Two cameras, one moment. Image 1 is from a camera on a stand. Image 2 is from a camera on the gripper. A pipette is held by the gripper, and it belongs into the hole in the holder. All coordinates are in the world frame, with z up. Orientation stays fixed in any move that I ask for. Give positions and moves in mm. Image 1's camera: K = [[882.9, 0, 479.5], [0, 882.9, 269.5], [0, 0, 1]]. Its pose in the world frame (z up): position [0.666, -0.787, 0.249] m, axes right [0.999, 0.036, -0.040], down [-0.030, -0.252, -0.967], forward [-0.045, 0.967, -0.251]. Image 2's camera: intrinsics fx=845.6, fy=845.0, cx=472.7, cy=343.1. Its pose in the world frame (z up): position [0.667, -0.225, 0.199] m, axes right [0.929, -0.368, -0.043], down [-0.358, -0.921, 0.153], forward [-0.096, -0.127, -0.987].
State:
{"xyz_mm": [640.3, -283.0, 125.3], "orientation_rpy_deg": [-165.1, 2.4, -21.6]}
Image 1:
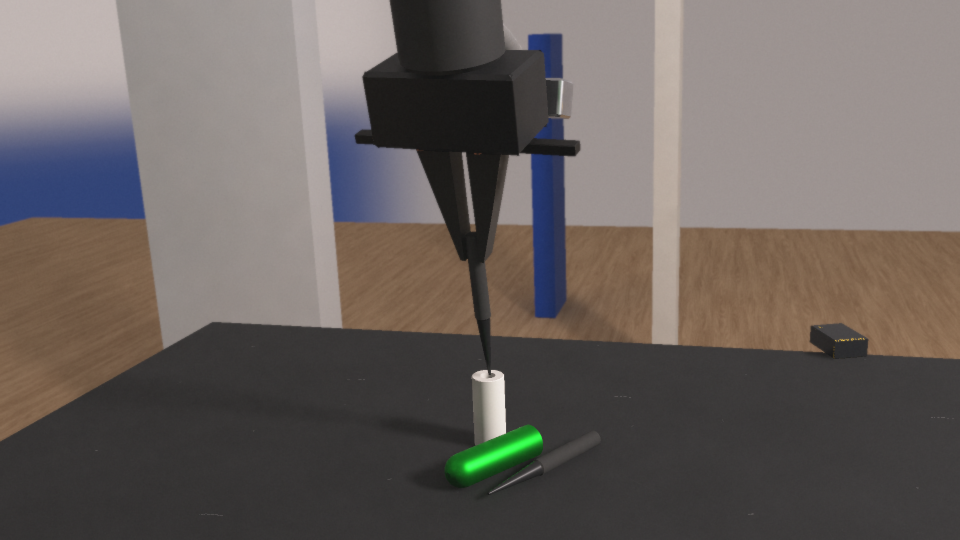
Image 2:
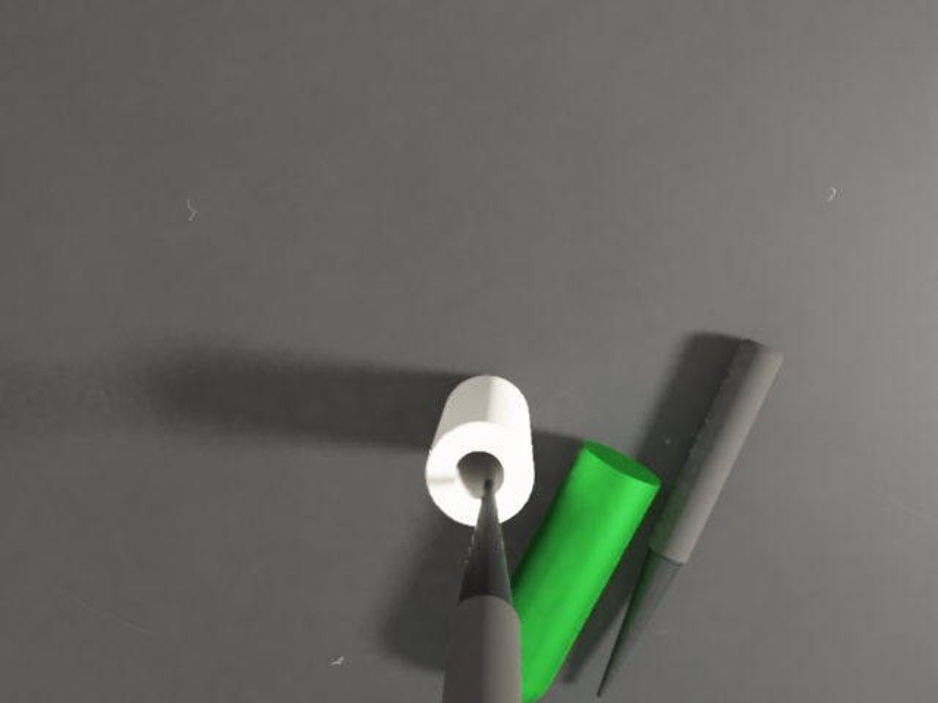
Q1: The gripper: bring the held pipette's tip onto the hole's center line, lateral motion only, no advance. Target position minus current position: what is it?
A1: [-1.4, 1.8, 0.0]
